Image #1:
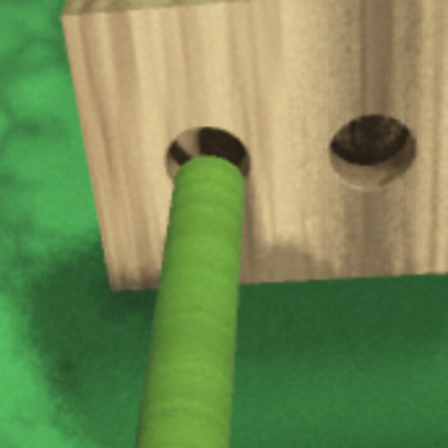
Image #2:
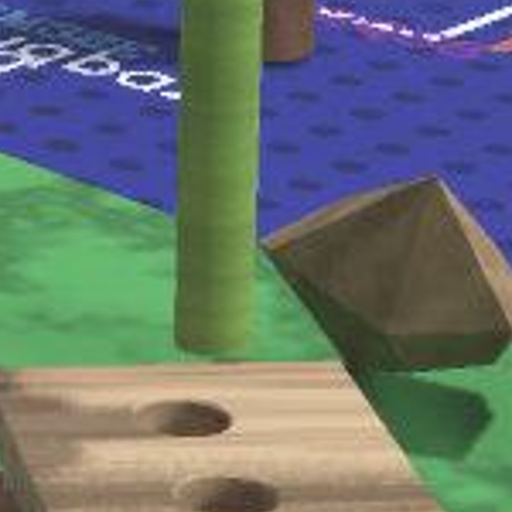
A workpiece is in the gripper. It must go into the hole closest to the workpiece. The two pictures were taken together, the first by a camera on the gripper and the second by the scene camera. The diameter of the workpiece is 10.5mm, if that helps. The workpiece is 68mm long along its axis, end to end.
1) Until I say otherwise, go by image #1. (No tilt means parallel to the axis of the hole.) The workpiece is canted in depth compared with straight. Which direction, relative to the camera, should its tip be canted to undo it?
Away from the camera
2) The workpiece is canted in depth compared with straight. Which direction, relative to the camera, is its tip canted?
Toward the camera
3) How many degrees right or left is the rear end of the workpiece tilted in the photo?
2° left.
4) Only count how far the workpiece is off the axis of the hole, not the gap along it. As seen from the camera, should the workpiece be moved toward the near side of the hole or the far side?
far
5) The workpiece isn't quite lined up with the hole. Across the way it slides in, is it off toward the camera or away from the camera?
toward
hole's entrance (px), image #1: (206, 164)
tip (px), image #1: (209, 185)
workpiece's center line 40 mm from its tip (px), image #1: (188, 384)
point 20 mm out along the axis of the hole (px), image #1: (203, 239)
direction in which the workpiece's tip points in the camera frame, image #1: [0.09, -0.60, 0.80]
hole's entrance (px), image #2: (182, 416)
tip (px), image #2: (213, 343)
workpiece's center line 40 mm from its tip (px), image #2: (220, 50)
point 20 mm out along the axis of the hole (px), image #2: (193, 278)
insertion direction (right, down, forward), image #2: [-0.05, 0.88, 0.47]
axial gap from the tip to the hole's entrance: 11.0 mm
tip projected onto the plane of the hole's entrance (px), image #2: (206, 418)
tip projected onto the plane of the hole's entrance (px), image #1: (210, 147)
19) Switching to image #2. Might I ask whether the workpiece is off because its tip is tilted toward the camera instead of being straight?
Yes
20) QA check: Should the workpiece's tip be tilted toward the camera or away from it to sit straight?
The tip should be tilted 2° away from the camera.
